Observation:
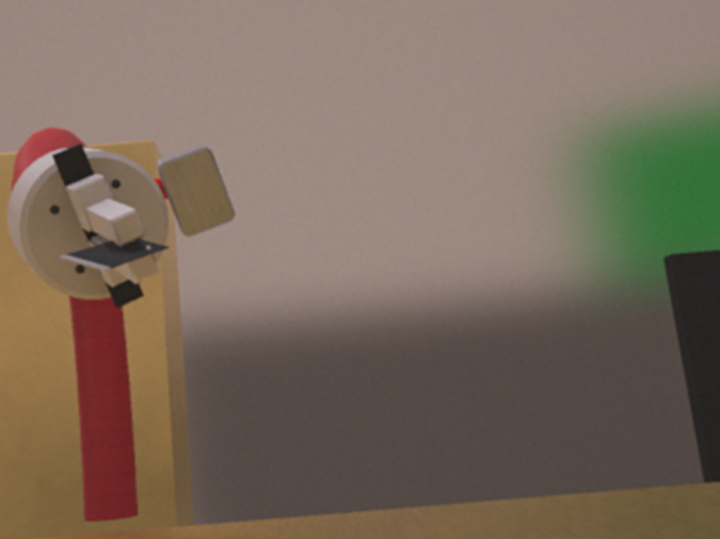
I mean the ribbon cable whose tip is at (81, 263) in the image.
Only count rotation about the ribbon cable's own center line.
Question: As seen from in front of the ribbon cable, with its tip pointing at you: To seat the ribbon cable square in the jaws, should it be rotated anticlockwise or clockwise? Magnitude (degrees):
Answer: anticlockwise, 23°
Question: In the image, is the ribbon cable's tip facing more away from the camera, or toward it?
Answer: toward
